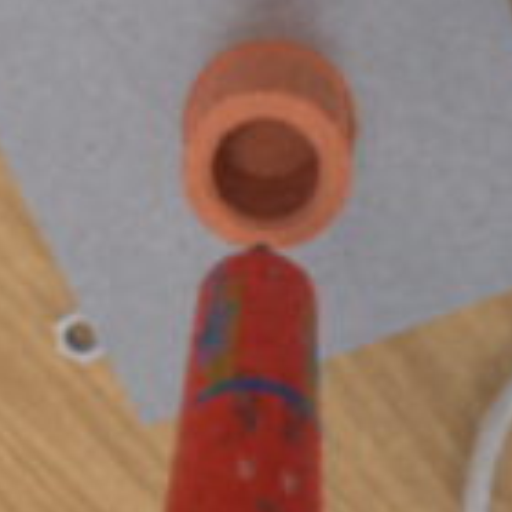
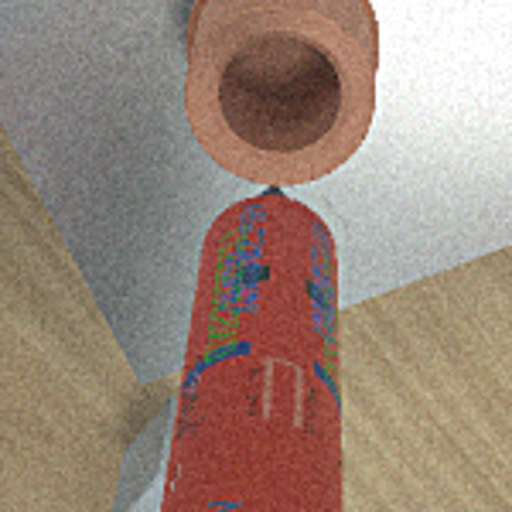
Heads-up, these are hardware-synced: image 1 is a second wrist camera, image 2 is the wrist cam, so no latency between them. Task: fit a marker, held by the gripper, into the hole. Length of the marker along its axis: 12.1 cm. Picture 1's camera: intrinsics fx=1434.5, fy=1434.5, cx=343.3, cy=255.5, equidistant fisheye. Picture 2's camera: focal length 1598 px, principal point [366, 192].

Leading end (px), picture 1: [260, 247]
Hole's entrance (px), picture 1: [265, 172]
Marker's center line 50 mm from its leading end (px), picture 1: [251, 385]
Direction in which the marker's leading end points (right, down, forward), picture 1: [-0.03, -0.39, 0.92]
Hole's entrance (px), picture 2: [280, 98]
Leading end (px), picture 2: [273, 191]
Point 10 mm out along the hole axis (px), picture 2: [278, 117]
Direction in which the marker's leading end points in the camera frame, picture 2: [-0.03, -0.39, 0.92]
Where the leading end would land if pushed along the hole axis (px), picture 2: [279, 102]
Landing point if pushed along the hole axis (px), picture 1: [265, 168]
